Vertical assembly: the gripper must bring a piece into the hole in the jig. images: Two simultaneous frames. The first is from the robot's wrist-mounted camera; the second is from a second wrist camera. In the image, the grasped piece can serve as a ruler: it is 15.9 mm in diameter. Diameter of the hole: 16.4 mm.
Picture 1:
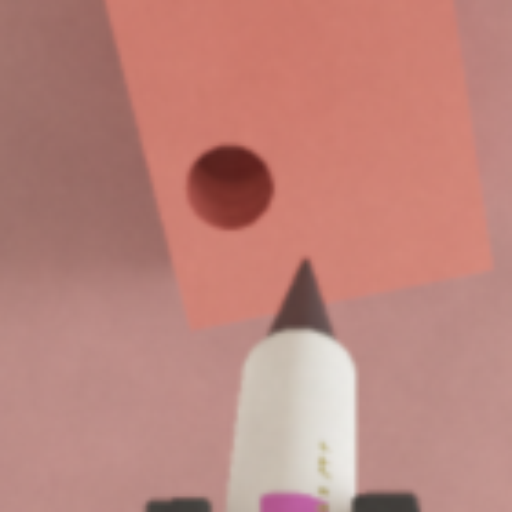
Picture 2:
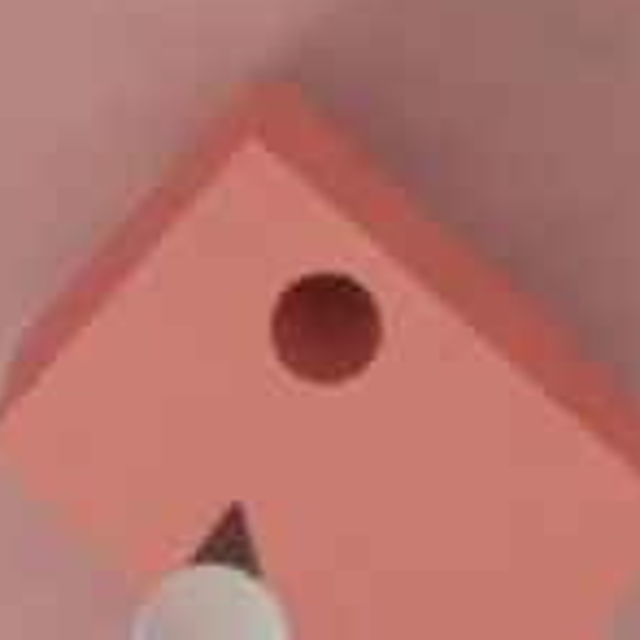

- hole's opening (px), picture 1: x=229, y=187
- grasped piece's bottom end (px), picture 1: x=306, y=261
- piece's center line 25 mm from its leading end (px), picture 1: x=301, y=339
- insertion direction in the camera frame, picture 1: [0.00, -0.45, 0.89]
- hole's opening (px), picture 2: x=326, y=328
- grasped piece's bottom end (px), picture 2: x=236, y=507
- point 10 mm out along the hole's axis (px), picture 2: x=327, y=360
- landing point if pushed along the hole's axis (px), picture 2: x=245, y=373
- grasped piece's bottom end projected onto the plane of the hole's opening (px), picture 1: x=300, y=196
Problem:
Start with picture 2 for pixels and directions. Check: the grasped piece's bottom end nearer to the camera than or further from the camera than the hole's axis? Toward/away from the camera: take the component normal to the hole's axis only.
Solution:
further
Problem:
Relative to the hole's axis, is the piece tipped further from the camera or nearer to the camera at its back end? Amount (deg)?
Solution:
8.2° nearer
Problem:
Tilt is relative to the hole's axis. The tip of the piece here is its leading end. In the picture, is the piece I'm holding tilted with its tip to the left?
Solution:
No
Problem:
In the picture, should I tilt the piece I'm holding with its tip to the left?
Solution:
Yes
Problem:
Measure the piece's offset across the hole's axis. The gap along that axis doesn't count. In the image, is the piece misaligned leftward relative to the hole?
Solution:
Yes
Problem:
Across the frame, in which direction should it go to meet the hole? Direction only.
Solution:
right
